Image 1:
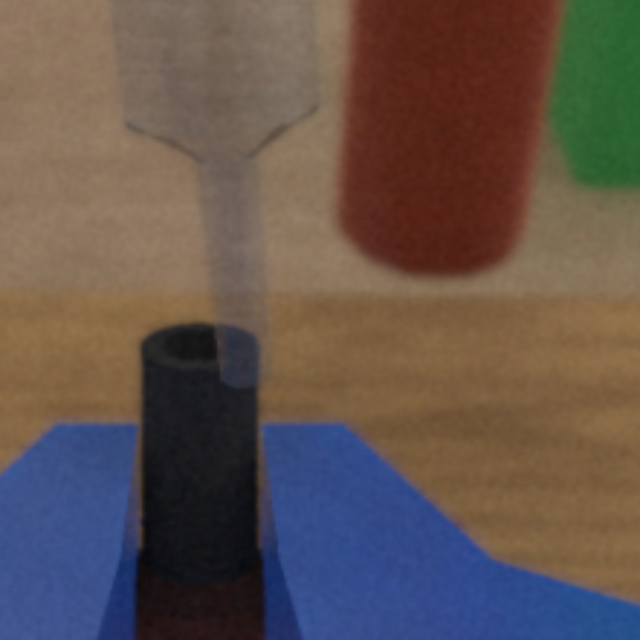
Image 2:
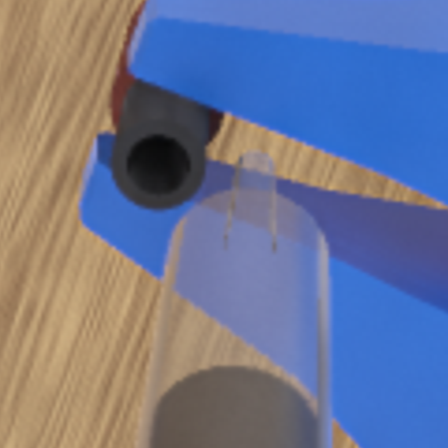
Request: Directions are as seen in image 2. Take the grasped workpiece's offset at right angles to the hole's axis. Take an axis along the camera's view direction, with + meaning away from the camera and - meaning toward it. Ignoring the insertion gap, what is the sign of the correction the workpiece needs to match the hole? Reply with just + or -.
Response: +
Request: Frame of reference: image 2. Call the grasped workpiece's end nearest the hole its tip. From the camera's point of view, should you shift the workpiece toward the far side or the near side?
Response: The far side
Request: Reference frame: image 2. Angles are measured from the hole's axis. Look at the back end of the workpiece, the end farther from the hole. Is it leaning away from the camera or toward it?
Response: Away
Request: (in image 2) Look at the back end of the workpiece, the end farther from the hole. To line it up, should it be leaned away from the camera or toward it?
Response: Toward it
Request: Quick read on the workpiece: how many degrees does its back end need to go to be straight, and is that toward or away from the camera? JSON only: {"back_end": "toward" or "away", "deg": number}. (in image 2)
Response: {"back_end": "toward", "deg": 5}
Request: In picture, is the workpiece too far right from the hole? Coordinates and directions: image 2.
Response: Yes
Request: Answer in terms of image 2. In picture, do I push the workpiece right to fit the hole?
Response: No
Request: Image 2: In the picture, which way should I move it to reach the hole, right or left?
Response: left
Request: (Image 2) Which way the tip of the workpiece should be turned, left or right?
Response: It should be turned to the left.
